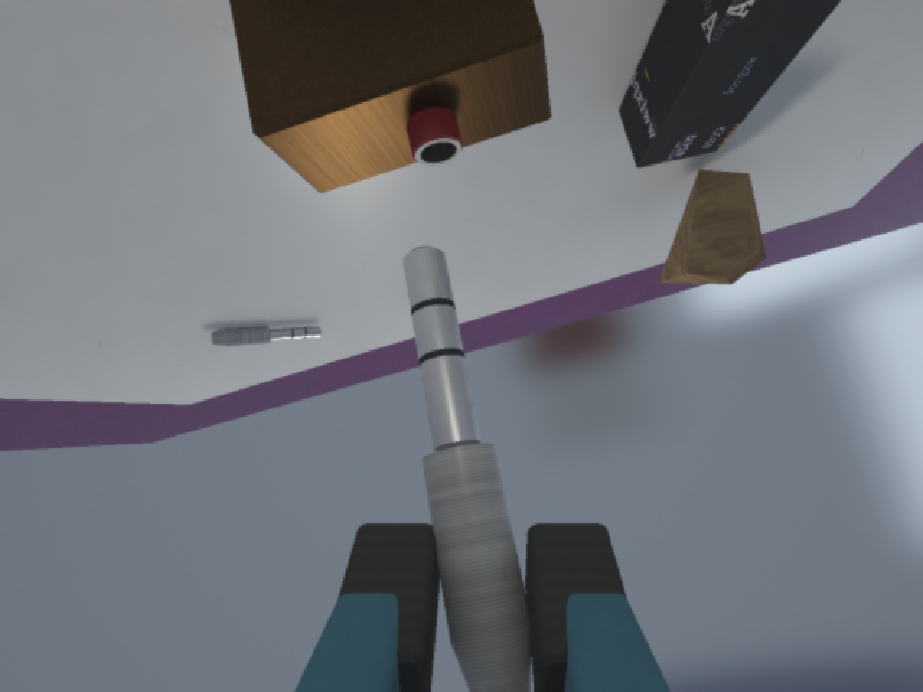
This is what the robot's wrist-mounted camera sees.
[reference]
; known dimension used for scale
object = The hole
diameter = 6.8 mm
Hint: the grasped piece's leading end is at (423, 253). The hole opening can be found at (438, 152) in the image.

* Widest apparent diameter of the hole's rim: 38 px
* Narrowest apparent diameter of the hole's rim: 20 px
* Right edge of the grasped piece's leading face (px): (437, 250)
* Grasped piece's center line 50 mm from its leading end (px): (488, 619)
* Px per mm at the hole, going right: 5.6
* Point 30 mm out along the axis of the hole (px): (477, 309)
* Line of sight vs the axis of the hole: 60 degrees
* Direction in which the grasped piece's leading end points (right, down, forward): [-0.19, -0.92, 0.33]
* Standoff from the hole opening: 23.1 mm
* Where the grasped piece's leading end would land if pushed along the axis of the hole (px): (391, 116)

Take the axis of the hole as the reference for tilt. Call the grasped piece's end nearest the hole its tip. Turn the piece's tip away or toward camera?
toward

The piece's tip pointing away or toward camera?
away

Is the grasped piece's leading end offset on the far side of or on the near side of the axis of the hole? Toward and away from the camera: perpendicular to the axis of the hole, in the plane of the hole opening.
Near side

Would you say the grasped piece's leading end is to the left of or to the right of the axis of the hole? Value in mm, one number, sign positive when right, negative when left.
-6.3

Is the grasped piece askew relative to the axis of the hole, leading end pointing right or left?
Right
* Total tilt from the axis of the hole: 9 degrees
